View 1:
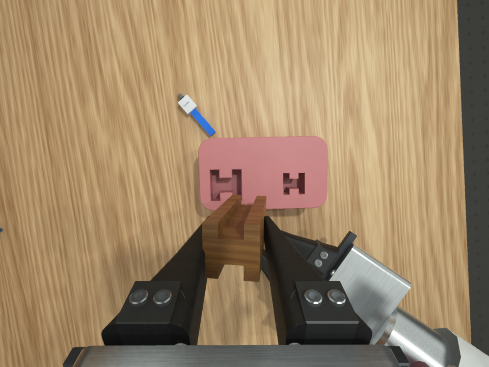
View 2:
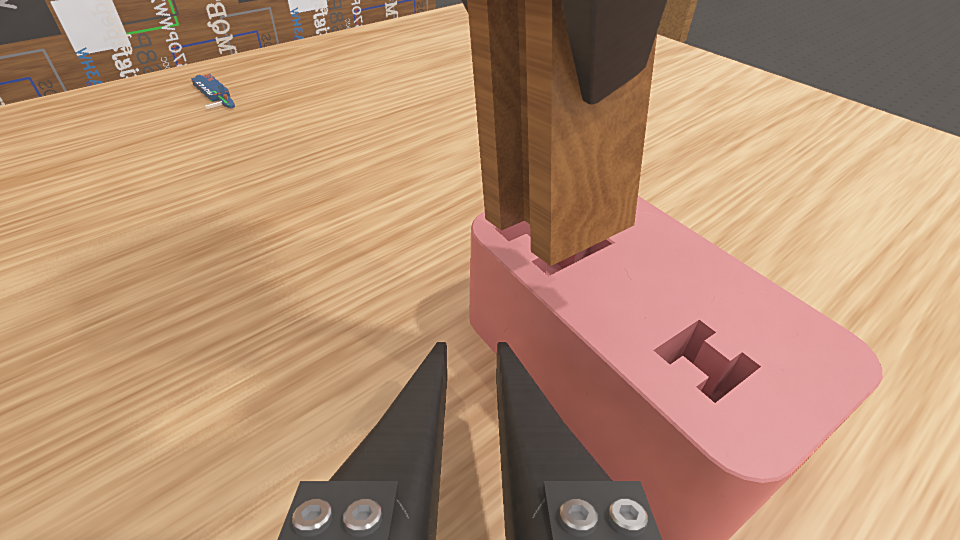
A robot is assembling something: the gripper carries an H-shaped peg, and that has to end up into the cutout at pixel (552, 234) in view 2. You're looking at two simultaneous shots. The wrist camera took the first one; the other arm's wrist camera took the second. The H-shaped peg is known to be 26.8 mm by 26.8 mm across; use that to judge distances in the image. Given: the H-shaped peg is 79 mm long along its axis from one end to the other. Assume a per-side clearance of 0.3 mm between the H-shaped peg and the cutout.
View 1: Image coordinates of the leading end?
(249, 212)

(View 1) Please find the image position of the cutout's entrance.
(225, 185)

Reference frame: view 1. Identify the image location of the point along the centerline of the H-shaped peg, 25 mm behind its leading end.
(245, 220)

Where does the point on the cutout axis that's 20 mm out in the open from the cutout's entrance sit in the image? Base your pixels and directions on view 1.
(224, 187)

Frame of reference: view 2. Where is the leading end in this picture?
(557, 222)

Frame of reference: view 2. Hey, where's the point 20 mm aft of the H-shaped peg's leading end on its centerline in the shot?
(558, 149)

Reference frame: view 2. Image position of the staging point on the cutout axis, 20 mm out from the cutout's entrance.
(561, 183)

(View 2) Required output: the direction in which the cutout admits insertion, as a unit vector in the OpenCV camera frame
[-0.03, 0.73, 0.68]

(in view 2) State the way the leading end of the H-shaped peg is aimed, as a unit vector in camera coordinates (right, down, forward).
[0.08, 0.80, 0.60]

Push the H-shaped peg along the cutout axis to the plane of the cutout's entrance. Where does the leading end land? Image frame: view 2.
(546, 292)

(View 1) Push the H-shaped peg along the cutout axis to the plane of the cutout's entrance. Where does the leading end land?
(247, 206)

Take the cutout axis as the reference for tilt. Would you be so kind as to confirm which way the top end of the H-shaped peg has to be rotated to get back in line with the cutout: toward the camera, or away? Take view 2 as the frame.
Toward

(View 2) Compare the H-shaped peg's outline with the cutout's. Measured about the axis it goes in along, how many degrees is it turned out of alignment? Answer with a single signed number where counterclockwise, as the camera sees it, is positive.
-1.7 degrees

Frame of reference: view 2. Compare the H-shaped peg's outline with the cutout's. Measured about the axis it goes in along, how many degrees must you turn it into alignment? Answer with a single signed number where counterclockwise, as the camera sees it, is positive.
+1.7 degrees

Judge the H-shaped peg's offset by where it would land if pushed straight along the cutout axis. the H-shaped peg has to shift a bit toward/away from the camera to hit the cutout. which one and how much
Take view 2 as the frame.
away, 27.0 mm

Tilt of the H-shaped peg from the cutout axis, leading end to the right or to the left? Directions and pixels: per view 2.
Right

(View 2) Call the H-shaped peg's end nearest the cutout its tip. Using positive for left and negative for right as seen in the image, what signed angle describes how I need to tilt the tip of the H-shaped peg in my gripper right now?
7.2°

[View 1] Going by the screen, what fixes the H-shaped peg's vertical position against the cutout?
Bring it higher

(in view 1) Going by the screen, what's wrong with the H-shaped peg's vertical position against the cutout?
It's low
